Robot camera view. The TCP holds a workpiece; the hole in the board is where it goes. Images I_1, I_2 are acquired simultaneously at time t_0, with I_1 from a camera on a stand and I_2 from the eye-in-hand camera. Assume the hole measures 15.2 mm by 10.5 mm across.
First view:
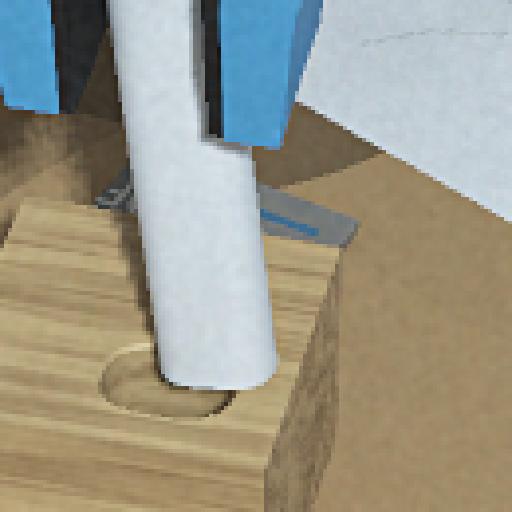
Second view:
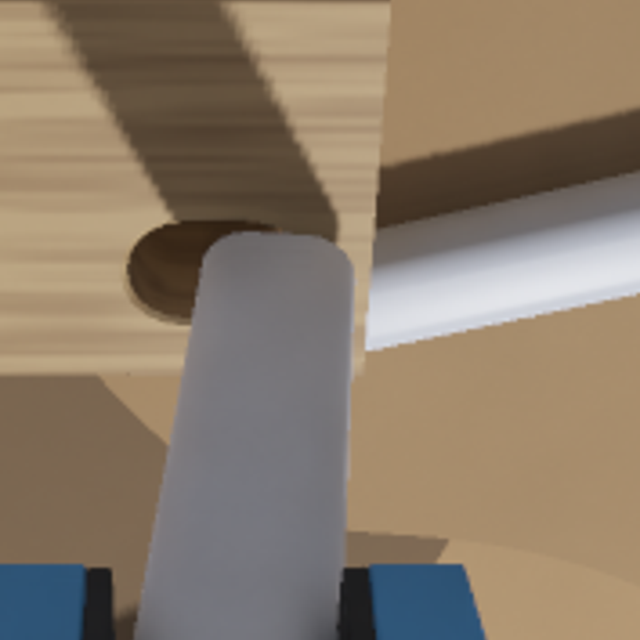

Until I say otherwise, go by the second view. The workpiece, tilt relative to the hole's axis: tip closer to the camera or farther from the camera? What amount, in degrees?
farther, 3°
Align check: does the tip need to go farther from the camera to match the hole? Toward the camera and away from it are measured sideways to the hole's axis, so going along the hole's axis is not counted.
yes
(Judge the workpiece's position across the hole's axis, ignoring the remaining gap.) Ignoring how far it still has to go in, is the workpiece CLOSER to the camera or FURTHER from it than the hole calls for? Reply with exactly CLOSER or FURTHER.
CLOSER
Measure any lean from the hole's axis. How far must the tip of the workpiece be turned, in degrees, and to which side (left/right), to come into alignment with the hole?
6 degrees, left
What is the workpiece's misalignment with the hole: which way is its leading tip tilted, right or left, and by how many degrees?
Right, 6 degrees
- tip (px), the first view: [218, 363]
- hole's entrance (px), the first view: [167, 380]
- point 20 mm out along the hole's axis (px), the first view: [165, 247]
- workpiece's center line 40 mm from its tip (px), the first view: [179, 71]
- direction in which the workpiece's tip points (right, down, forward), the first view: [0.11, 0.79, 0.60]
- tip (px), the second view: [277, 275]
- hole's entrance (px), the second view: [212, 273]
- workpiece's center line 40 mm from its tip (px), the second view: [241, 608]
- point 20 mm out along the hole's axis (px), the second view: [217, 424]
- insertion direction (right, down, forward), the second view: [0.00, -0.51, 0.86]
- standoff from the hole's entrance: 2.5 mm
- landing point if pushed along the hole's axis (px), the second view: [276, 259]
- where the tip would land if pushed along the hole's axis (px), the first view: [218, 379]
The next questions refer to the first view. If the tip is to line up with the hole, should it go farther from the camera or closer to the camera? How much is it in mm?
0.0 mm
